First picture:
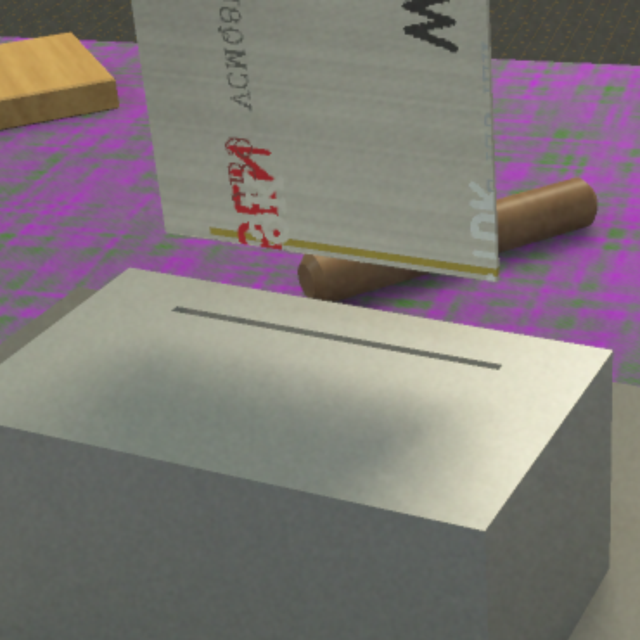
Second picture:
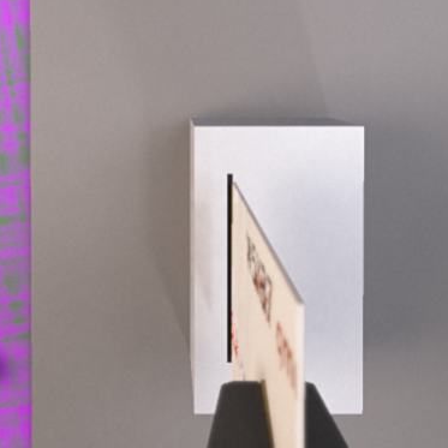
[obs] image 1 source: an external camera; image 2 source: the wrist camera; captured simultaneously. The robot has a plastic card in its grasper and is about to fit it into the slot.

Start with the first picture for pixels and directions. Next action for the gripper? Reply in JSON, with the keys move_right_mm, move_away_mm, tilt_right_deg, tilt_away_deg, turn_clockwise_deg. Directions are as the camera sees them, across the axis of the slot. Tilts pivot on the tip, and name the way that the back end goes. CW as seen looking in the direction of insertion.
{"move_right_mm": -0.3, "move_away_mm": -0.1, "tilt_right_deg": 1, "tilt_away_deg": 0, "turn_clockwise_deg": 0}
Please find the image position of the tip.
(326, 255)
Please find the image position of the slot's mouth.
(331, 336)
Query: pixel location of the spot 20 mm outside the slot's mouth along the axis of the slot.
(320, 213)
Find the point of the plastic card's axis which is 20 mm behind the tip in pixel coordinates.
(313, 125)
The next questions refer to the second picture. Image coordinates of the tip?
(233, 282)
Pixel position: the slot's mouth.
(229, 268)
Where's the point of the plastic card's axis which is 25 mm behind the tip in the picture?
(244, 320)
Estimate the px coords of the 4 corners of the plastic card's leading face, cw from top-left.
(232, 187), (235, 187), (234, 377), (231, 377)
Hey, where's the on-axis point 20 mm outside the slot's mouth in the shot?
(237, 292)
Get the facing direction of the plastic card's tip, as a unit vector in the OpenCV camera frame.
[0.00, -0.03, 1.00]
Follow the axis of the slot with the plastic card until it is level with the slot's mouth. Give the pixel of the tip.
(228, 267)
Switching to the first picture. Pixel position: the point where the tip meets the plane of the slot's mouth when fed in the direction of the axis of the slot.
(332, 336)
